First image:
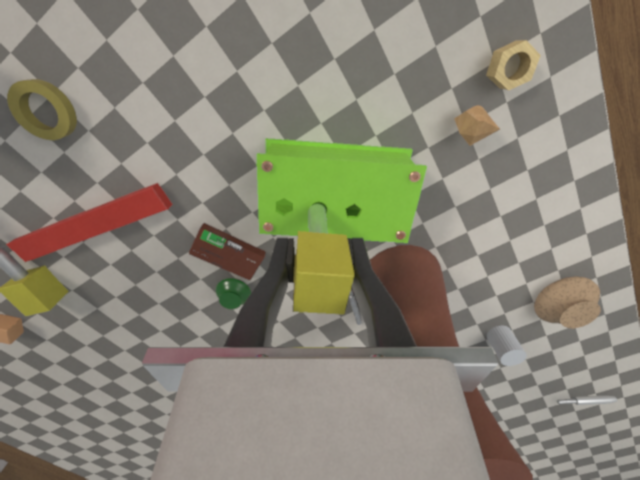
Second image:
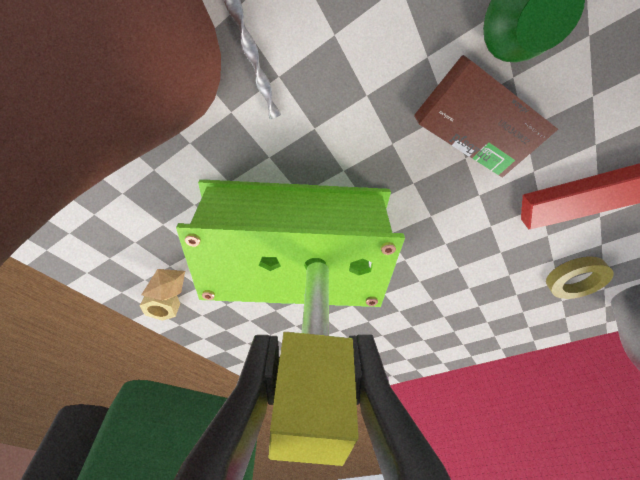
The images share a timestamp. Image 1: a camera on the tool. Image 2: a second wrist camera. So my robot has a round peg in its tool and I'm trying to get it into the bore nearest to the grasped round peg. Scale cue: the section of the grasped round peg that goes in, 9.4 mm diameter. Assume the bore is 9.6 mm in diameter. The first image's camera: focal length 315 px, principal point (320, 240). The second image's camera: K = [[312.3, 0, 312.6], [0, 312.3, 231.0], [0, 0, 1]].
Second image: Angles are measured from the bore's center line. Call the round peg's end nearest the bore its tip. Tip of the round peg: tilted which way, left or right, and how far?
2° to the right

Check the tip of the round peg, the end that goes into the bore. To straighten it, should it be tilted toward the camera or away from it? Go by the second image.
Toward the camera

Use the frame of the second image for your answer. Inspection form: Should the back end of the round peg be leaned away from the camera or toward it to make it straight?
The back end should be leaned 3° away from the camera.

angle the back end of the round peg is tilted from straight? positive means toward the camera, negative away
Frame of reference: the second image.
+3°

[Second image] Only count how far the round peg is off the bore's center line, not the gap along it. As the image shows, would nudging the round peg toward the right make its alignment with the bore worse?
Yes

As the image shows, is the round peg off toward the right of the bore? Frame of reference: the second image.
Yes
